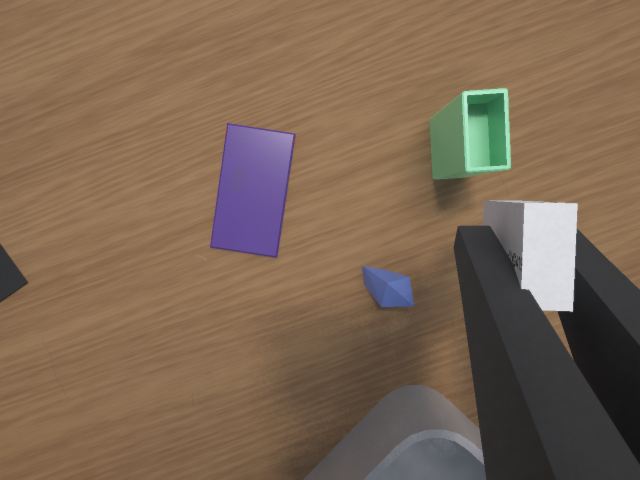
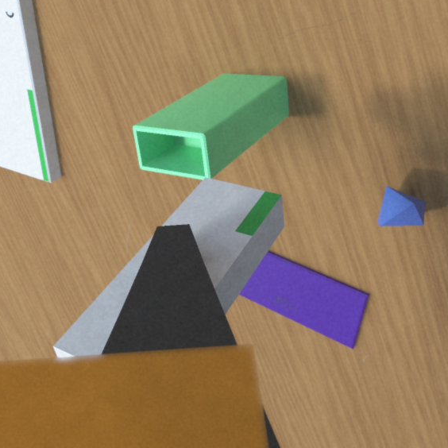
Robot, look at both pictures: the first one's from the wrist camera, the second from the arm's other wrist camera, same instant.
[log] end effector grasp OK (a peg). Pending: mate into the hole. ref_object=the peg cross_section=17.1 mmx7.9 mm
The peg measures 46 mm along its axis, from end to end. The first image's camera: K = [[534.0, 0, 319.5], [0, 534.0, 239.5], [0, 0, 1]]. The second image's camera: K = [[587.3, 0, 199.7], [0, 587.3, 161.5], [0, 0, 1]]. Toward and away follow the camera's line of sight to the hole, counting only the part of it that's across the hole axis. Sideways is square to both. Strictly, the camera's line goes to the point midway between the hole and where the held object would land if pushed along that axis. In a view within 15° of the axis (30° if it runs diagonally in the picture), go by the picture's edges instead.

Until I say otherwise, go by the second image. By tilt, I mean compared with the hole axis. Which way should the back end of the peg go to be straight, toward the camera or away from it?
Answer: Toward the camera, by 5.4°.

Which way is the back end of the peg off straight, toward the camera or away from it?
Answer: Away from the camera, by 5.4°.

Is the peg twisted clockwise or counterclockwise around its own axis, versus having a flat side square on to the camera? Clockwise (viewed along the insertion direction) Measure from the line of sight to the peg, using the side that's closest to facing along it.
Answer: counterclockwise

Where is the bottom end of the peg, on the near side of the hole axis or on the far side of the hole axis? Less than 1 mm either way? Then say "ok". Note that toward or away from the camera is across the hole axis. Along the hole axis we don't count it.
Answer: near side

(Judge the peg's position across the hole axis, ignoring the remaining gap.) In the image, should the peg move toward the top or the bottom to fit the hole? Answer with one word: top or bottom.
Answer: top

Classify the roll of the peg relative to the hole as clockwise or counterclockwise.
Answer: clockwise

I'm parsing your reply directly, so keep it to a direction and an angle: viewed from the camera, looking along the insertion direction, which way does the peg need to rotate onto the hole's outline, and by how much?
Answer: counterclockwise 4.1°
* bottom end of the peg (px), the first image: (499, 235)
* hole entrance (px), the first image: (487, 130)
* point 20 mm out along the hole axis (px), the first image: (513, 118)
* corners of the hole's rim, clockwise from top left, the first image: (466, 95), (503, 92), (507, 165), (470, 167)
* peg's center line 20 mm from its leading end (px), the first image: (515, 242)
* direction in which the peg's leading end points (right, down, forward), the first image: [0.16, -0.08, 0.98]
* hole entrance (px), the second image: (169, 153)
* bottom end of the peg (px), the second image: (244, 201)
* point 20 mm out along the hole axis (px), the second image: (116, 189)
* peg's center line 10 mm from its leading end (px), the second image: (220, 232)
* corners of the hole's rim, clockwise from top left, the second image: (135, 130), (200, 138), (205, 176), (142, 166)
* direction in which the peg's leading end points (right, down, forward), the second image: [0.51, -0.54, 0.67]
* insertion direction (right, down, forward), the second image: [0.53, -0.41, 0.74]
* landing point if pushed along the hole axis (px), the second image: (271, 175)
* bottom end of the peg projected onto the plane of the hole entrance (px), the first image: (484, 232)

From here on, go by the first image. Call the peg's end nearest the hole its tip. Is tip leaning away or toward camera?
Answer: away

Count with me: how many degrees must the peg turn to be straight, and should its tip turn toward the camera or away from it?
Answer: 8.7 degrees, toward the camera.
